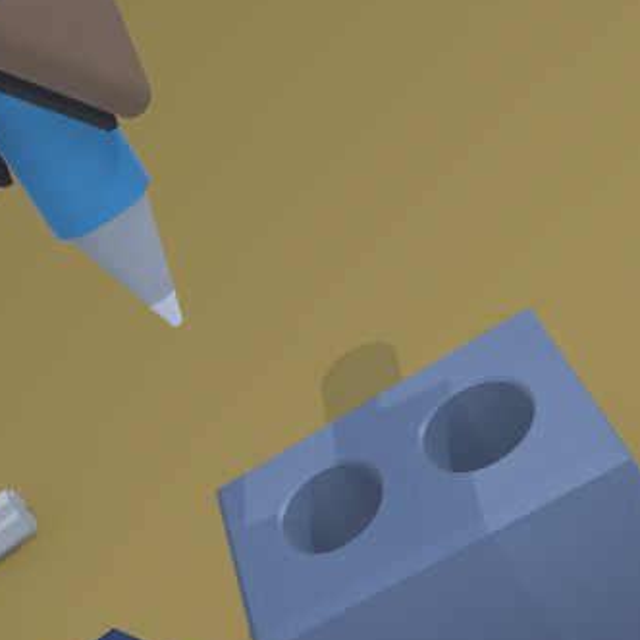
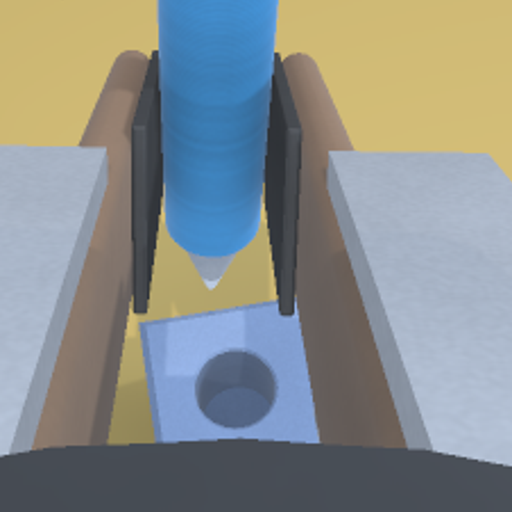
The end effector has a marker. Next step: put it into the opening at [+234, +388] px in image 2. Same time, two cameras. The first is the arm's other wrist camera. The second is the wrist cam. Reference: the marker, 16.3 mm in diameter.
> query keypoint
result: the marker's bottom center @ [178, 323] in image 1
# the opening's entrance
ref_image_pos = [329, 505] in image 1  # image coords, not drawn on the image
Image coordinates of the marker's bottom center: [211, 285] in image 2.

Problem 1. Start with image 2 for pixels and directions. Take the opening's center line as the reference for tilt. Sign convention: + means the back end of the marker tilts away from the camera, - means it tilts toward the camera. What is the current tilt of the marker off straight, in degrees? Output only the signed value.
+9
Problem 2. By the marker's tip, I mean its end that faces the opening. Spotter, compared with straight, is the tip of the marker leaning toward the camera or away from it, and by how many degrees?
Toward the camera, 9°
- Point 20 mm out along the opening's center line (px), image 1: [261, 427]
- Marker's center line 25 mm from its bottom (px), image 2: [212, 207]
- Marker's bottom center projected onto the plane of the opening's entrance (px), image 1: [306, 471]
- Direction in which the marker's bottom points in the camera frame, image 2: [-0.03, 0.66, 0.75]
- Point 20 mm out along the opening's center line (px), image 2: [231, 360]
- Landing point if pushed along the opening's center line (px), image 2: [220, 347]
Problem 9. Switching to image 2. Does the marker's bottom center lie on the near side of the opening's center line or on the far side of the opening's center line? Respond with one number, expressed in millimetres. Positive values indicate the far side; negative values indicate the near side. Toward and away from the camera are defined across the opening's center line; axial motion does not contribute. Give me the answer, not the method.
9.8
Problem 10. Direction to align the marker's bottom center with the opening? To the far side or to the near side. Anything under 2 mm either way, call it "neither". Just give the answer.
Near side
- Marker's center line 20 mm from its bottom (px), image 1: [109, 218]
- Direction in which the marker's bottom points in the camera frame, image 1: [0.55, 0.77, 0.32]
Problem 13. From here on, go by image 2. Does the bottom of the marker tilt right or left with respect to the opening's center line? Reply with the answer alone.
Left
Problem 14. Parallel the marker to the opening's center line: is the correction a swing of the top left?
Yes
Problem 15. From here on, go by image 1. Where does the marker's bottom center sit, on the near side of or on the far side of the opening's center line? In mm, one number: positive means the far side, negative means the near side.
9.9
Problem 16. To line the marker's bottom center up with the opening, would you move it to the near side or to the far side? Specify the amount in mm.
9.9 mm to the near side
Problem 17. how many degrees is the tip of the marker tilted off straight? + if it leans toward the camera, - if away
+8°
